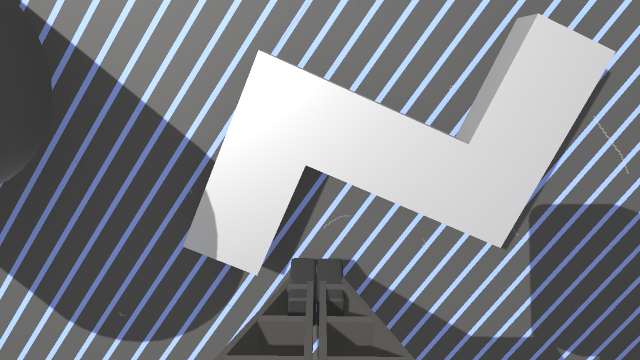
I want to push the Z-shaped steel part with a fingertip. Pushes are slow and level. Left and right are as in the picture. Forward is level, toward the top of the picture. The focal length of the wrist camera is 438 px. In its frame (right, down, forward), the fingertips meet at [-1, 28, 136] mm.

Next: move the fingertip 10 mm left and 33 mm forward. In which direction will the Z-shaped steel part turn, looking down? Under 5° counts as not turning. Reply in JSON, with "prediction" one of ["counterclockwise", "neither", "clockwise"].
{"prediction": "clockwise"}

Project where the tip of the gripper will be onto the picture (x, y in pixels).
[282, 168]

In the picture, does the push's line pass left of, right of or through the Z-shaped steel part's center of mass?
Left of it
